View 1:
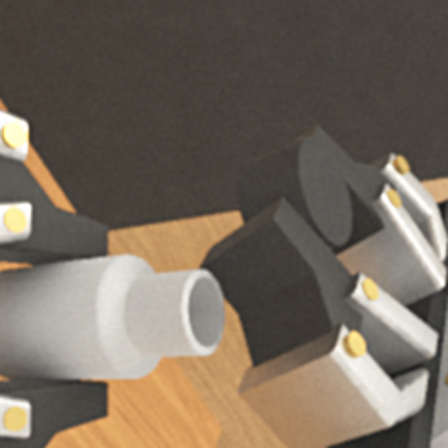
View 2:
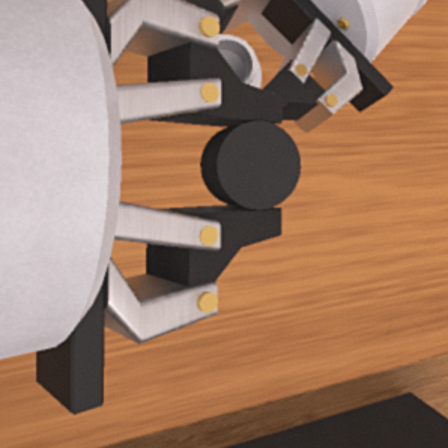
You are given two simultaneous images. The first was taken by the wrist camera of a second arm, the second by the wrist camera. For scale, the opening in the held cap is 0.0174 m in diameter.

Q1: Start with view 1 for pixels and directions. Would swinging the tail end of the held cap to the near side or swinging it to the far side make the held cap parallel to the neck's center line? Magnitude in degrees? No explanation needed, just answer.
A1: far side, 6.1 deg
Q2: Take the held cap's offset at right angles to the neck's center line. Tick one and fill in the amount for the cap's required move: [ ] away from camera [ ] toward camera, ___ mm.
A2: Toward camera, 23 mm
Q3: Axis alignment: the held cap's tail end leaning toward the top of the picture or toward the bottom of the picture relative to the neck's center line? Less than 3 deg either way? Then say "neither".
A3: up
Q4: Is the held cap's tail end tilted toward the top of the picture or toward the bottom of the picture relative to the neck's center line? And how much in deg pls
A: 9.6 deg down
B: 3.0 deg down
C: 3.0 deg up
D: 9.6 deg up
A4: D
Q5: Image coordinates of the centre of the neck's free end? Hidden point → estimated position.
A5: (205, 312)
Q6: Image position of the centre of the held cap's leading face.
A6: (266, 212)
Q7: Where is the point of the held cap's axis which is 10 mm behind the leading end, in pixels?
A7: (307, 197)
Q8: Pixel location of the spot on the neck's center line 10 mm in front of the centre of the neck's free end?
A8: (254, 309)
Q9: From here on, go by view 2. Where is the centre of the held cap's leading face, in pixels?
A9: (240, 165)
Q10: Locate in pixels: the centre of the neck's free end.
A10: (229, 63)
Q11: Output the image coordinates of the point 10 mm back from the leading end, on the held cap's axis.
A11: (254, 165)
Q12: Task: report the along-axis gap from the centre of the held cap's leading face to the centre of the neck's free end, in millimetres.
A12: 5 mm
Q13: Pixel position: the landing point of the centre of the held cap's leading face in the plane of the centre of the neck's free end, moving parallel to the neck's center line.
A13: (238, 166)
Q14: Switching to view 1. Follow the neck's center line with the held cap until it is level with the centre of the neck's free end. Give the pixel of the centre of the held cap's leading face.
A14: (246, 214)
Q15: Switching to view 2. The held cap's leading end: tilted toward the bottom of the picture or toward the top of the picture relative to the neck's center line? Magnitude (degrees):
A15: up, 0.4 deg
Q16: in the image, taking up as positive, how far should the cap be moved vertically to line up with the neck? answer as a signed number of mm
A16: +29 mm
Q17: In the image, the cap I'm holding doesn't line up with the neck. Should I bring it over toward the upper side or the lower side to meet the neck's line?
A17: upper
